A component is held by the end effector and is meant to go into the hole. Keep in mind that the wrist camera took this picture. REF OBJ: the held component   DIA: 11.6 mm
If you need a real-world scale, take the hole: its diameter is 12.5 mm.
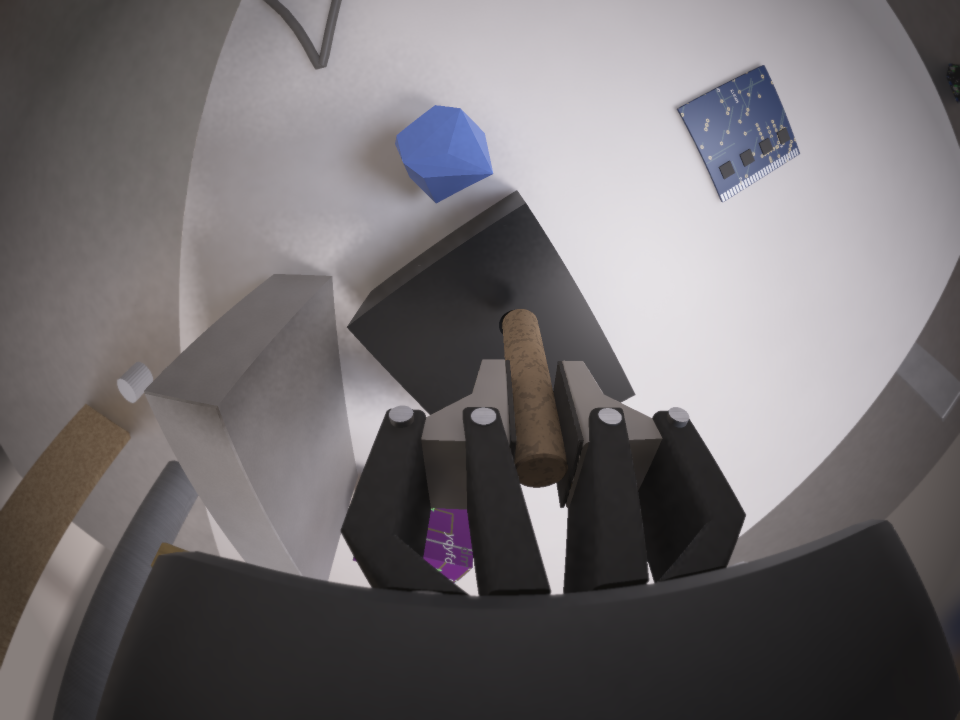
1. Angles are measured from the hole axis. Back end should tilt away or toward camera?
toward
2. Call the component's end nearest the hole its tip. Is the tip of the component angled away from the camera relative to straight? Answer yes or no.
no
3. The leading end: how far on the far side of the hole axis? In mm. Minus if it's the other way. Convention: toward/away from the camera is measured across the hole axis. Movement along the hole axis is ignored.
-7.2
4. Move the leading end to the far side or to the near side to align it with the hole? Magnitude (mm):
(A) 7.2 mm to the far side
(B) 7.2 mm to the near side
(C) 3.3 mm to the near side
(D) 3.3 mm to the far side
A
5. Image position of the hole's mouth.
[515, 325]
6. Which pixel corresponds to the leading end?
[520, 323]
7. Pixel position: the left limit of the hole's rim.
[499, 327]
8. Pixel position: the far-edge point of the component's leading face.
[522, 337]
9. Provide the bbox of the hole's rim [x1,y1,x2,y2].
[498, 309, 532, 339]
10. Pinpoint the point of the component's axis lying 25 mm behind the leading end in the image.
[526, 370]
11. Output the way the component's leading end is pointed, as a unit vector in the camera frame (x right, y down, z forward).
[0.01, -0.58, 0.81]
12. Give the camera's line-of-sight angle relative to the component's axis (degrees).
31
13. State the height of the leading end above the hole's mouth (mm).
13.2
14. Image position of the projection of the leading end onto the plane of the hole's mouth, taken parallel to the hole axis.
[517, 306]
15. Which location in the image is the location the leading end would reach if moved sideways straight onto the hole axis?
[518, 343]
